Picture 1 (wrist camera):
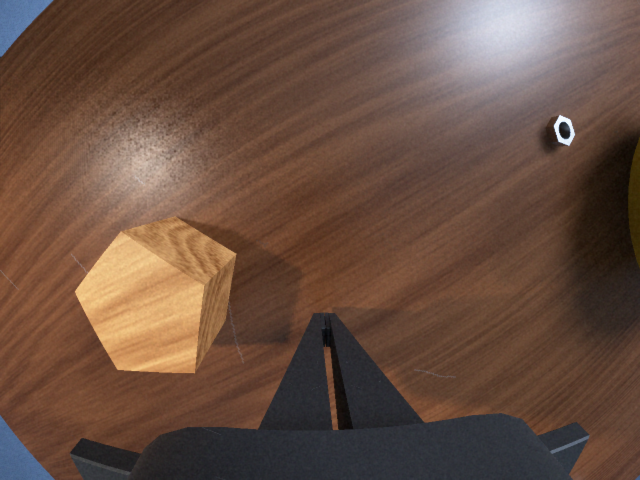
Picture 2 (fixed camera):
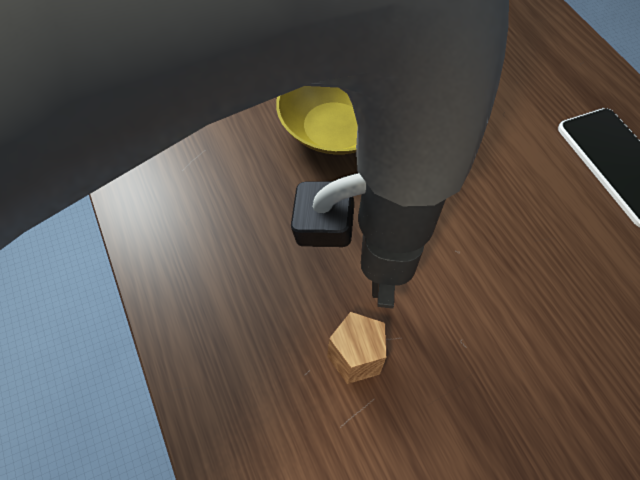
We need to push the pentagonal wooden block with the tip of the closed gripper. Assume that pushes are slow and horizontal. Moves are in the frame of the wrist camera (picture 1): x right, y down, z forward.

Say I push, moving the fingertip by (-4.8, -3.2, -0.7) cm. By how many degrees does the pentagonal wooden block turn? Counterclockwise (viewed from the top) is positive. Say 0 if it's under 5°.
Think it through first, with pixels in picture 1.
The push goes from (324, 321) to (196, 238).
In picture 1, it goes mostly left.
The center of mass is at (164, 292). Projected to the push's height, it's at (174, 284).
The push's line passes above the center of mass.
Pushing left, above the center of mass, turns it counterclockwise.
Answer: 40

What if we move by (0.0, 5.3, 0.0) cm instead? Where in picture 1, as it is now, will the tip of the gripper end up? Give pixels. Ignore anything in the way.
(323, 436)
